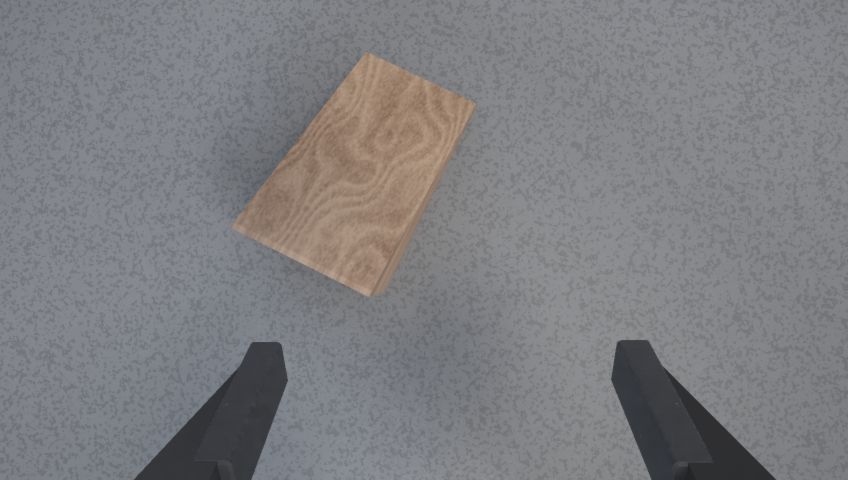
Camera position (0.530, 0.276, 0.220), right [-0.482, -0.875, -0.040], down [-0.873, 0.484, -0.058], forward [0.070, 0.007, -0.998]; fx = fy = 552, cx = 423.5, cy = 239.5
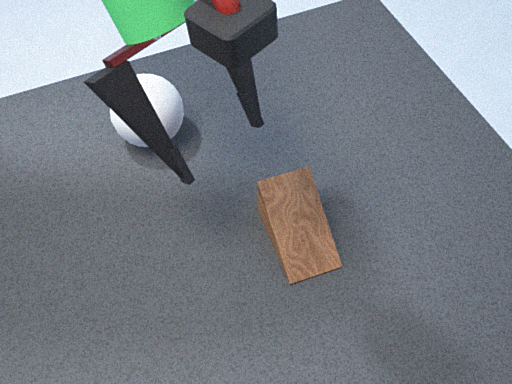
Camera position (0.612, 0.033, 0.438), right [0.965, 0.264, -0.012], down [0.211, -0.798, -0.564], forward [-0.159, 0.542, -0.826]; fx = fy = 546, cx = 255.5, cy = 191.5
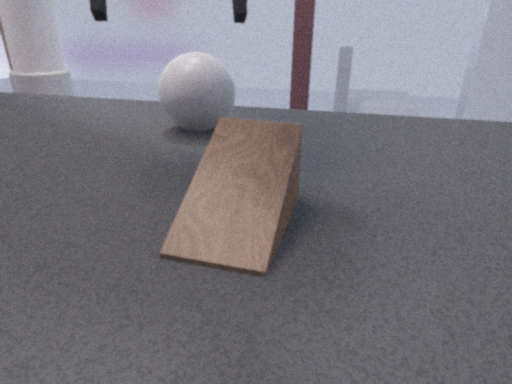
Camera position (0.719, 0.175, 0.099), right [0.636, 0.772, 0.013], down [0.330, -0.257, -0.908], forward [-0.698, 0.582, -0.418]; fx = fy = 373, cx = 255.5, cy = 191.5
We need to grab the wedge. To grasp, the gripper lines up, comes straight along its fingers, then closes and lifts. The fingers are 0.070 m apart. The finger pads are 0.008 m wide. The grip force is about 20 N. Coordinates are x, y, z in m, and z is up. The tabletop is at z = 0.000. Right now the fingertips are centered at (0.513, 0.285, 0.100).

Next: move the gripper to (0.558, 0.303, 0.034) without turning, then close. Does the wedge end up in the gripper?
Yes

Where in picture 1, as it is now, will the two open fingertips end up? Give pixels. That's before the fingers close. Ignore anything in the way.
(233, 240) and (438, 237)

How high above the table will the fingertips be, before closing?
0.034 m

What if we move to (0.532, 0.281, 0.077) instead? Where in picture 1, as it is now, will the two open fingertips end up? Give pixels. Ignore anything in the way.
(289, 275) and (561, 272)

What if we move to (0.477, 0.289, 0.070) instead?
(367, 474) and (633, 475)

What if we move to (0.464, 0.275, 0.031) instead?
(439, 446) and (652, 446)

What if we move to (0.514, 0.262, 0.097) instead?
(377, 309) and (700, 306)
